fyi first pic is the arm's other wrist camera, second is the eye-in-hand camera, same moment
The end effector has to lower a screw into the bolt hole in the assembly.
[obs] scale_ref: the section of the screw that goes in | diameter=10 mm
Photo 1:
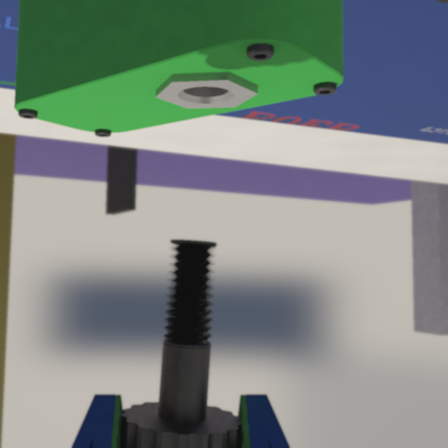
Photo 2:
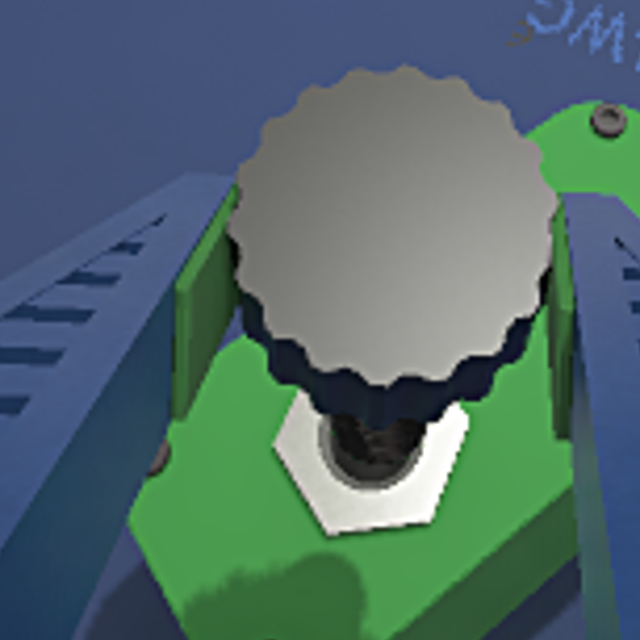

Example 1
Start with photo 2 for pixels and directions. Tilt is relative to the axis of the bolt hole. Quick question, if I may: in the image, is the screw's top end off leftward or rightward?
It is off 3° rightward.
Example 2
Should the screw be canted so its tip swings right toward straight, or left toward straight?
Right
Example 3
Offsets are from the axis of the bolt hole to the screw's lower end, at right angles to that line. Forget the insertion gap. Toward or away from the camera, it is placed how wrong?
Too much toward the camera
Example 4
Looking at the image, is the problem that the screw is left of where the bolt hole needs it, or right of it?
It's right of it.
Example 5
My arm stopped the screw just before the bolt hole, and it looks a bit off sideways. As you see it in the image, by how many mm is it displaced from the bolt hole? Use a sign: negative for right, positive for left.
-0.9 mm
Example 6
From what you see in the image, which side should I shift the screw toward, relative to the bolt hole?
The left
